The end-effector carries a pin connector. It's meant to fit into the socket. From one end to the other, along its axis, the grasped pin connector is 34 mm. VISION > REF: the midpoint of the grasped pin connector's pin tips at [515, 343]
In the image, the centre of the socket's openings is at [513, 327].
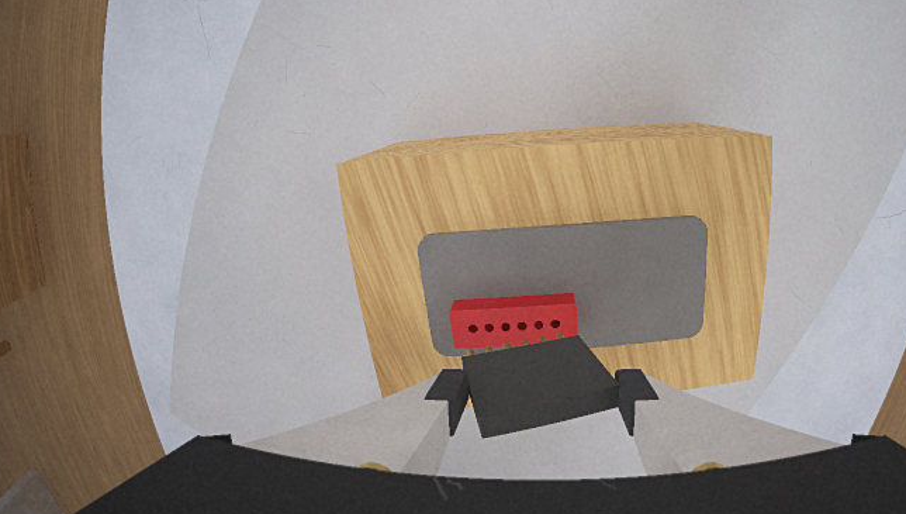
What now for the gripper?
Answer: Tilt the pin connector's back end 15.0° left and 3.0° farther from the camera, pivoting on its leading end. Shift the pin connector 0.8 mm left and 2.6 mm farther from the camera. Then guide it straight in.

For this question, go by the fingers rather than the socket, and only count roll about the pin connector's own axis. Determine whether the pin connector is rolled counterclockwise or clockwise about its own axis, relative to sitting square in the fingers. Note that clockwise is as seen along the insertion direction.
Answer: Counterclockwise

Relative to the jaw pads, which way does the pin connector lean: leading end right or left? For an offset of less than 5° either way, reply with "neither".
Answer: Left
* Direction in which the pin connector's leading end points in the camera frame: [-0.28, -0.21, 0.94]
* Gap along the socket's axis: 14.8 mm
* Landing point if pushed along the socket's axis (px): [516, 319]
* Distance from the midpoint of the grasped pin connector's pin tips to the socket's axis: 2.7 mm
